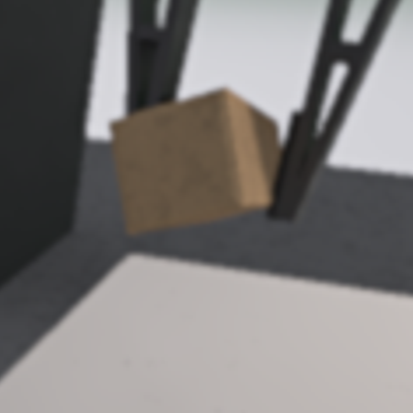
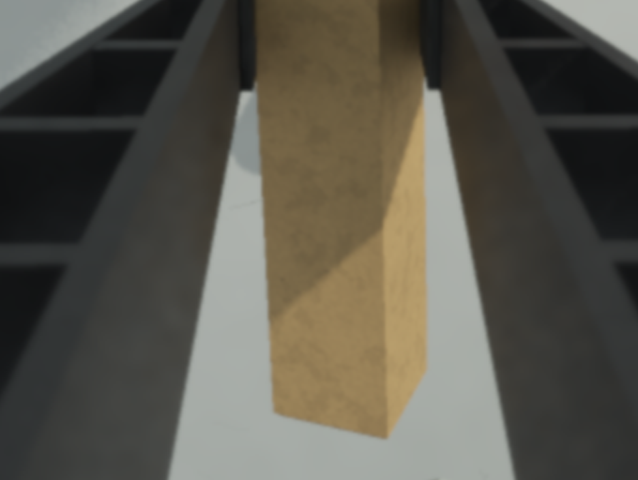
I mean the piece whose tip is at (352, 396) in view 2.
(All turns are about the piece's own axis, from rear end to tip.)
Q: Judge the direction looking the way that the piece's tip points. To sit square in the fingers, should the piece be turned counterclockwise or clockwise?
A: counterclockwise

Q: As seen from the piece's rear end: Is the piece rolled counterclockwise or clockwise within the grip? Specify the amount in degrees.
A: clockwise, 22°

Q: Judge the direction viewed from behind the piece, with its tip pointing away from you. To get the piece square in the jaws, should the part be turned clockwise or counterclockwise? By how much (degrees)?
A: counterclockwise, 22°
